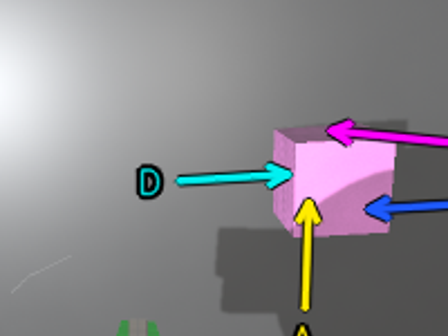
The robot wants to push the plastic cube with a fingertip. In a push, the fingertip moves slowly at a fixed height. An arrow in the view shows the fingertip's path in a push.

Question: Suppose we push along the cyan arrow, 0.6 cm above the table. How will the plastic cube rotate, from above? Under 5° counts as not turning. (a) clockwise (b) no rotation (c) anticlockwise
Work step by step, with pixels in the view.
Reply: The push goes from (179, 180) to (287, 174).
In the view, it goes mostly right.
The center of mass is at (328, 178). Projected to the push's height, it's at (319, 171).
The push's line passes through the center of mass.
Pushing right, through the center of mass, slides it with almost no turn.
Answer: b
